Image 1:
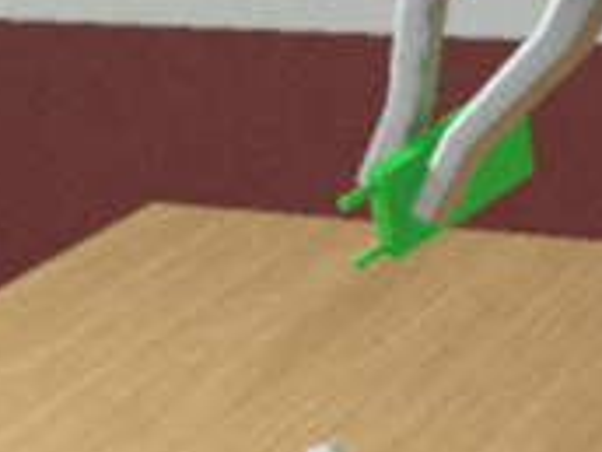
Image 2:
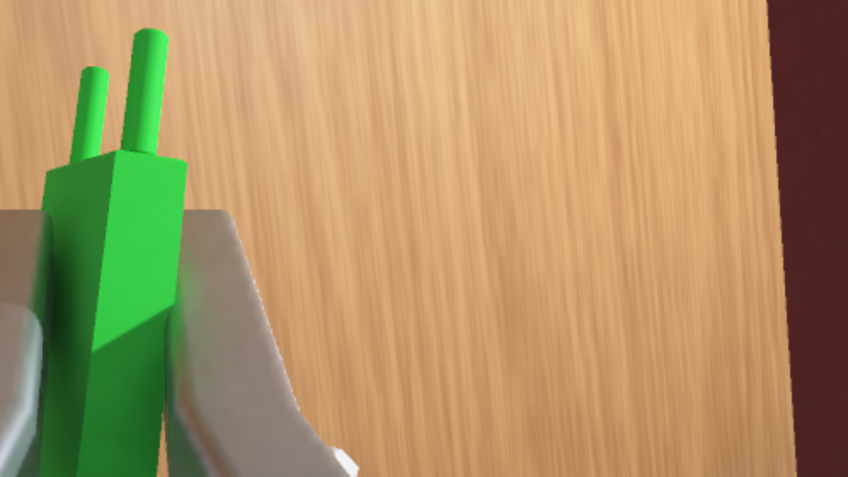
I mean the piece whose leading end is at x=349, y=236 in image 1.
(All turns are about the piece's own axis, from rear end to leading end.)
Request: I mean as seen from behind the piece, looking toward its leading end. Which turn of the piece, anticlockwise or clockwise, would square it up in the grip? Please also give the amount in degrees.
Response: anticlockwise, 16°
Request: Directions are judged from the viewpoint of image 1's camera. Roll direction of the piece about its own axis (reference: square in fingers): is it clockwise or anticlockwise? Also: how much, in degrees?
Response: anticlockwise, 16°
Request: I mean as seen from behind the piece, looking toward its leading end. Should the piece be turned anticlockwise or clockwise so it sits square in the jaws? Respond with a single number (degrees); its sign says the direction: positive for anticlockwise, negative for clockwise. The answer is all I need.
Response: 16
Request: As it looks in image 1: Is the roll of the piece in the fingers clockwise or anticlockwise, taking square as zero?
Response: anticlockwise
